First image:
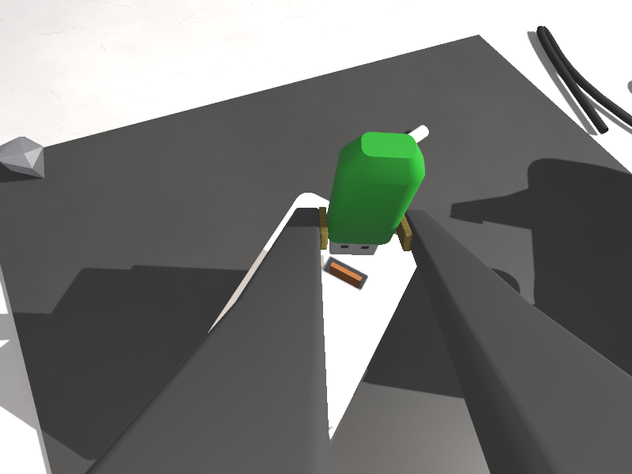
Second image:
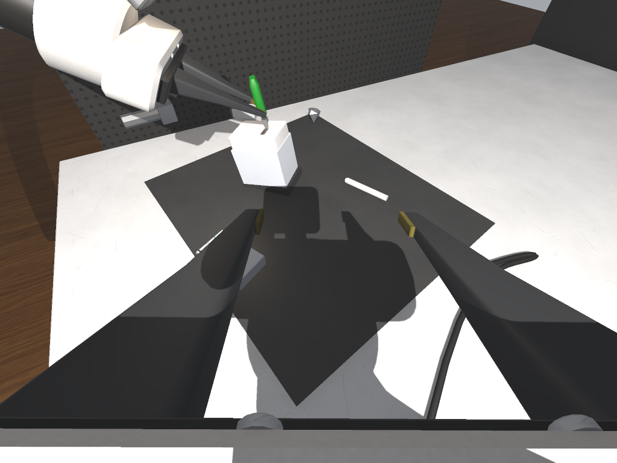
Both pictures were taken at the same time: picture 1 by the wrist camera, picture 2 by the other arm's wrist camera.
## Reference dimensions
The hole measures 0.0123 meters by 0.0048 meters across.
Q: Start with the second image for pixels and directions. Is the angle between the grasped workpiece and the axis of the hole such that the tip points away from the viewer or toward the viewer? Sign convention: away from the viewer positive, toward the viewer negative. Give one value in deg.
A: 2
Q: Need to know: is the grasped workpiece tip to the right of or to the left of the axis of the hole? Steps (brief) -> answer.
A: Tip at (265, 123), hole at (264, 131)
Gap along the axis ≈ 9.3 mm
Pushed straight in, it lands at (267, 131)
Its miss has a component of 3.4 px to the right
Scale that way ≈ 0.91 px/mm
Offset = 3.4 / 0.91 = 3.7 mm
Answer: right
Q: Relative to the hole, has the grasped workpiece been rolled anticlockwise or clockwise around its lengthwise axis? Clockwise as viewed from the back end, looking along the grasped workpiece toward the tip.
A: anticlockwise
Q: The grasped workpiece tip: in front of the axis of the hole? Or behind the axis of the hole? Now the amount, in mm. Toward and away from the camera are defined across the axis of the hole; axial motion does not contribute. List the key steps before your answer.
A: The second image: tip at (265, 123), hole at (264, 131)
The first image: tip at (351, 247), hole at (345, 273)
Let g be the gap along the axis, d the offset away from the second image's camera, and s the offset to the right in the second image
s ≈ 3.7 mm
In the second image it looks 7.9 mm out along the axis: 0.9 g + 0.44 d = 7.9
In the first image it looks 0.0 mm across the axis (right is positive): -0.95 d - 0.3 s = 0.0
Solving: g = 9.3 mm, d = -1.2 mm
Answer: in front, 1.2 mm
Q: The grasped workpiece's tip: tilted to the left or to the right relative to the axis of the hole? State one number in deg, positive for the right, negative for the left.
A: 1
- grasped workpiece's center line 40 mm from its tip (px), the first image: (380, 167)
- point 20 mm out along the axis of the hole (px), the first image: (352, 243)
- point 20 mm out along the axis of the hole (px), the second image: (259, 114)
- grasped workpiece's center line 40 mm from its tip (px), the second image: (254, 85)
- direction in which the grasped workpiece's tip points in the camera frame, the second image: [0.17, 0.65, 0.74]
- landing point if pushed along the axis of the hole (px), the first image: (348, 260)
